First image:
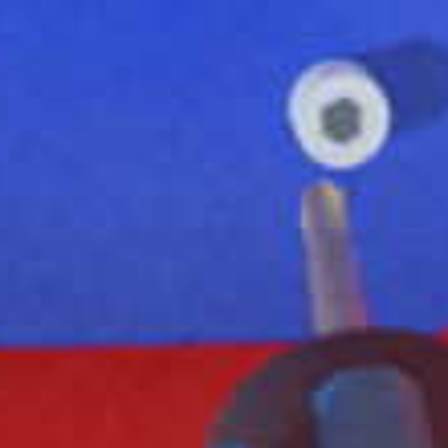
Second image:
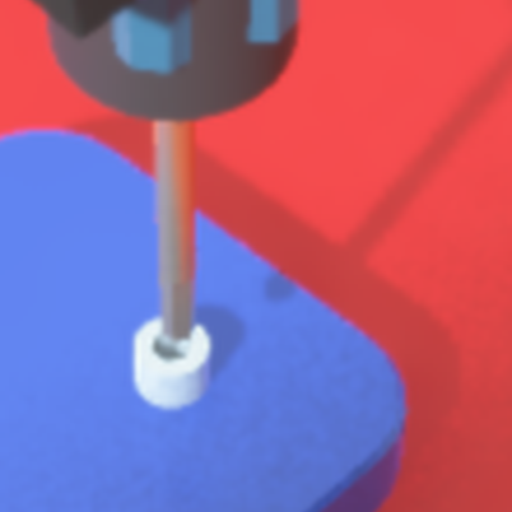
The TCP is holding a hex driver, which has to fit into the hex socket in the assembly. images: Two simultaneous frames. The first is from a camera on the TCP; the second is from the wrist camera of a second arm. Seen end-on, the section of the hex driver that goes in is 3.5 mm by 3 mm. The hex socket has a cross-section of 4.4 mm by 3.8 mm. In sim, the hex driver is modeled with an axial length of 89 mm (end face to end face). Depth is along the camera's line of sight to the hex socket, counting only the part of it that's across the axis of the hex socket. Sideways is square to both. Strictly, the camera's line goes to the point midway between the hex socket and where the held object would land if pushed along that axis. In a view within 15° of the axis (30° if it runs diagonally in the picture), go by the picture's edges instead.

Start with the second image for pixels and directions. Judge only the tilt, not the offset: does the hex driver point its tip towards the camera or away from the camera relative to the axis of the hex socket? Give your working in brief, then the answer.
If it were straight, the hex driver would be seen about 40° from end-on
It's seen about 34° from end-on
Its rear end leans 40 - 34 = 6° towards the camera, so its tip points away from the camera
=> away

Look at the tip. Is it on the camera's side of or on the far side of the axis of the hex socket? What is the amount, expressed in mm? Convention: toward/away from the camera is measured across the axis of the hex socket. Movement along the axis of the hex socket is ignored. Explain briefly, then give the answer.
The second image: tip at (178, 329), hex socket at (171, 346)
The first image: tip at (321, 199), hex socket at (342, 121)
Let g be the gap along the axis, d the offset away from the second image's camera, and s the offset to the right in the second image
s ≈ 0.8 mm
In the second image it looks 1.6 mm out along the axis: 0.63 g + 0.78 d = 1.6
In the first image it looks -4.3 mm across the axis (right is positive): 0.96 d + 0.29 s = -4.3
Solving: g = 8.4 mm, d = -4.7 mm
=> camera's side, 4.7 mm

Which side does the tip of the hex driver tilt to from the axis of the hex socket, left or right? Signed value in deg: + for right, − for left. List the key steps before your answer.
Tip at (178, 329)
30 mm back along its center line: (175, 129)
If it were straight, that would be at (171, 102)
The difference has a component of 2.9 px right
At about 11.96 px/mm, that's 2.9 / 11.96 = 0.2 mm
Its rear end leans asin(0.2 / 30) = 0° that way
=> 0
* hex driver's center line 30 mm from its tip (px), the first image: (349, 375)
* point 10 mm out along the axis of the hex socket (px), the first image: (360, 156)
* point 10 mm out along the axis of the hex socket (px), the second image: (169, 280)
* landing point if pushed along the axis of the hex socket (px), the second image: (180, 382)
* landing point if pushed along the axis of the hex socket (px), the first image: (308, 169)

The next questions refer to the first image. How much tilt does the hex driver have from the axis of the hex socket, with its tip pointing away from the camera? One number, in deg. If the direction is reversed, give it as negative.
-2

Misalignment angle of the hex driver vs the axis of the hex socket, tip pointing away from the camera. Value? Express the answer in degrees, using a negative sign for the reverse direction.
-2
